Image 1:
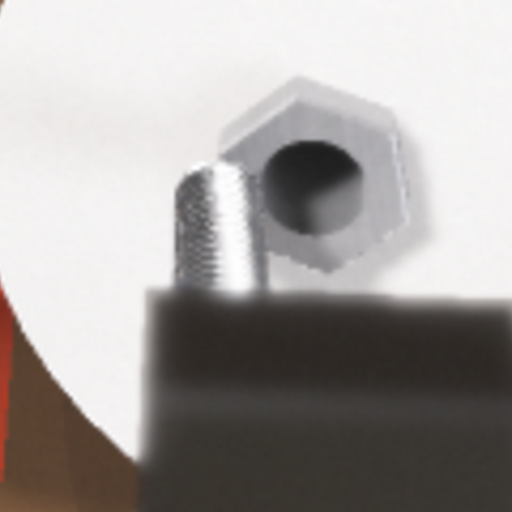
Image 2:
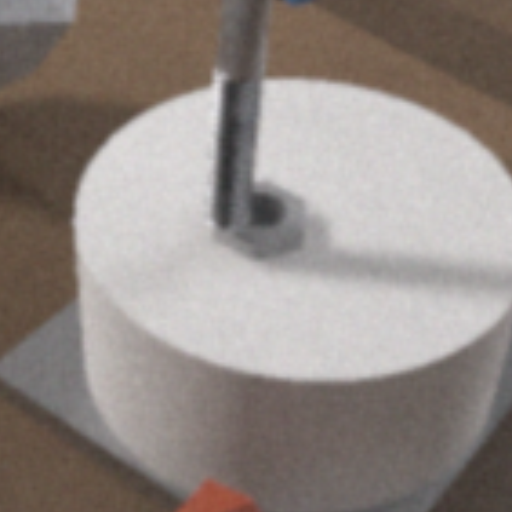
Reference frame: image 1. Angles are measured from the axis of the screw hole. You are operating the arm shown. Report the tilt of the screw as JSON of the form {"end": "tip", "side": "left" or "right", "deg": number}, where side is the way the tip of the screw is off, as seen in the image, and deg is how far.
{"end": "tip", "side": "left", "deg": 6}

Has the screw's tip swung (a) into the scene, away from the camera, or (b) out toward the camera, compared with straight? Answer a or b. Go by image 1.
a

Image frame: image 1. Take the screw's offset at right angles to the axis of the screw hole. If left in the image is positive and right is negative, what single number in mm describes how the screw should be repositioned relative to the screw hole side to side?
-8 mm

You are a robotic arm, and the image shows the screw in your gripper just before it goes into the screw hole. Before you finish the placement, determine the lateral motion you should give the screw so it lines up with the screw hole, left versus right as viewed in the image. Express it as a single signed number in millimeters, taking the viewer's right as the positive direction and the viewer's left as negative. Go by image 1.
+8 mm

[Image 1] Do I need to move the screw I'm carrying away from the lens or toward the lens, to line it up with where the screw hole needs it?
I need to move it toward the lens.
